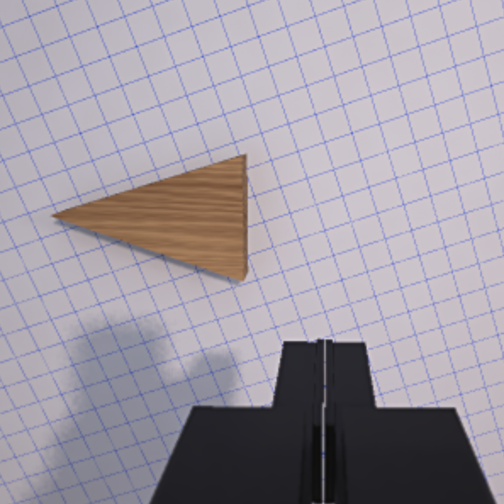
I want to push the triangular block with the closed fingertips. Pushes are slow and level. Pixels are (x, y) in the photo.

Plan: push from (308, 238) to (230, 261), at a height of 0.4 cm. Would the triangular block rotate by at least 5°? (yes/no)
yes
